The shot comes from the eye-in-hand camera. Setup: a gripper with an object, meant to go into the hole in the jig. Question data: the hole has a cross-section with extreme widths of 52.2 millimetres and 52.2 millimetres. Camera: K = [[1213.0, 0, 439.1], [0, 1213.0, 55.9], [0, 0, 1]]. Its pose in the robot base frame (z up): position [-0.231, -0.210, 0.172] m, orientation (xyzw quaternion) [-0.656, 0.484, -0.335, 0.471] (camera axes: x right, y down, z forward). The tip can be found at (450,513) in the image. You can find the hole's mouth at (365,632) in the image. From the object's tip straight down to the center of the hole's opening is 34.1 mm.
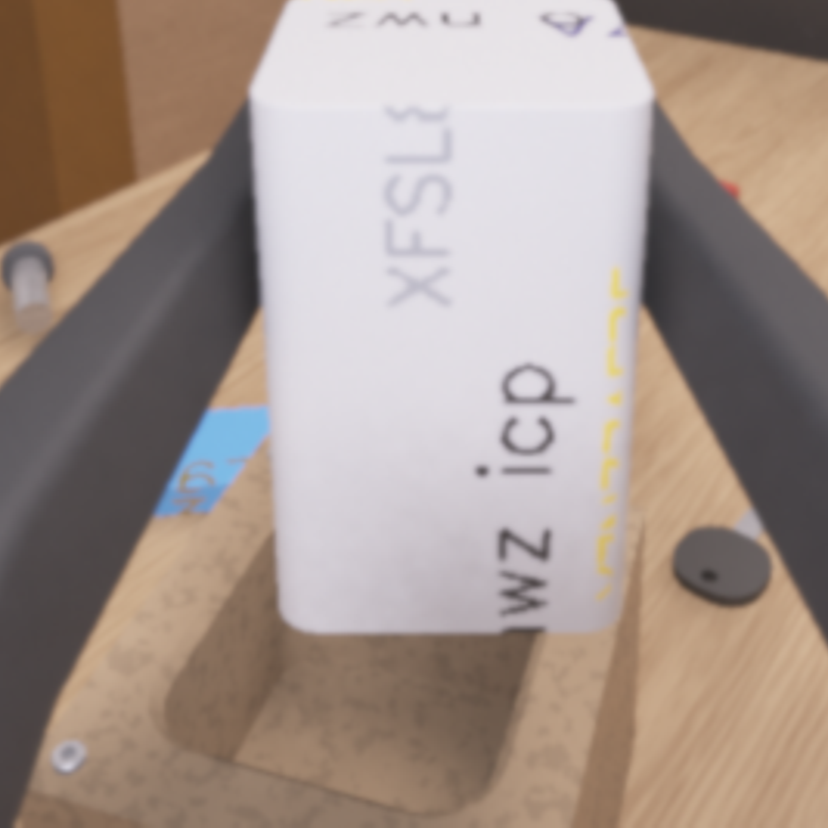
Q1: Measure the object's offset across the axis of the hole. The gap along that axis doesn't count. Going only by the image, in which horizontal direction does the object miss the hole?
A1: Rightward
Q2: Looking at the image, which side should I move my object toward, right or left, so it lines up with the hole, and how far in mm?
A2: Left, 13.3 mm
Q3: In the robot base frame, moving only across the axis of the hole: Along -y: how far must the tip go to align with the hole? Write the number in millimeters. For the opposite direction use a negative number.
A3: -17.3
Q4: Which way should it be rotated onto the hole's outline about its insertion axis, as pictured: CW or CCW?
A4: CW
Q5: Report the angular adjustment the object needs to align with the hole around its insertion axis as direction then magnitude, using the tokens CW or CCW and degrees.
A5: CW 18
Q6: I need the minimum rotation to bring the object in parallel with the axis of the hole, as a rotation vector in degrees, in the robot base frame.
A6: [-1, -1, 0]
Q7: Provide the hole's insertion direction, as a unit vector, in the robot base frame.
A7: [0.00, 0.00, -1.00]
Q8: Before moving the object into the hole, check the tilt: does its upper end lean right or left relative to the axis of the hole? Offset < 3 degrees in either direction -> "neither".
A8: neither
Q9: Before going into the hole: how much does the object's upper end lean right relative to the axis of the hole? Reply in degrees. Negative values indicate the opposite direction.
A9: 1
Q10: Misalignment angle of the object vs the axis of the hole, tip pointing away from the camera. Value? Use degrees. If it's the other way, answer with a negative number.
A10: 0
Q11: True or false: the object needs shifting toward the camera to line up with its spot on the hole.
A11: False
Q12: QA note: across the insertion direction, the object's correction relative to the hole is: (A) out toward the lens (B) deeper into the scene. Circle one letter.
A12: B
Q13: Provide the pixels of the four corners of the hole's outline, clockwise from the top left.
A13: (285,497), (559,554), (476,819), (138,724)
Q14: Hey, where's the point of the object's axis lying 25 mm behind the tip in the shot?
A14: (450,361)
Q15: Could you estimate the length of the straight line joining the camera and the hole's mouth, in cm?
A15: 21.7 cm
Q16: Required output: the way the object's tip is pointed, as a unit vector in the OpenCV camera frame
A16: [0.00, 0.95, 0.32]
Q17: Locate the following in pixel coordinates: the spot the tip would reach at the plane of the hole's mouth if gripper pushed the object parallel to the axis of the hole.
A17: (453,698)
